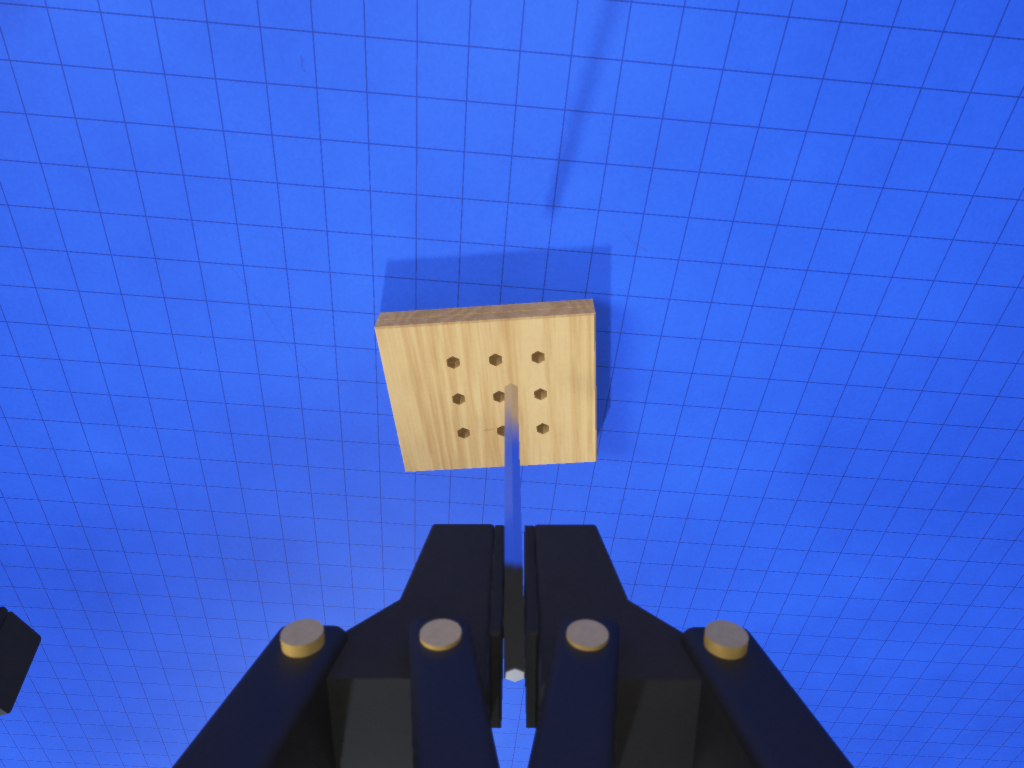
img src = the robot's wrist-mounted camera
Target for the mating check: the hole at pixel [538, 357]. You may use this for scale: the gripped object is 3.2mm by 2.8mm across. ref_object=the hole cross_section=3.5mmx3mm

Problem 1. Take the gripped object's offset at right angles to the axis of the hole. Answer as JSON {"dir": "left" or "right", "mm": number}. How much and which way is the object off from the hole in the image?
{"dir": "left", "mm": 6}

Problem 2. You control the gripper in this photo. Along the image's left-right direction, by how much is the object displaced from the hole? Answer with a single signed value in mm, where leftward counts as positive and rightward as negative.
+6 mm

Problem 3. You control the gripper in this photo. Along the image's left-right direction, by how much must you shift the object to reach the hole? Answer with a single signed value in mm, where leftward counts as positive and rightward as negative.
-6 mm

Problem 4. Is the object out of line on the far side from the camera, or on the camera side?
On the far side from the camera, 1 mm.

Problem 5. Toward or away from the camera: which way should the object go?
Toward the camera

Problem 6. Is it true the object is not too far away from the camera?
No
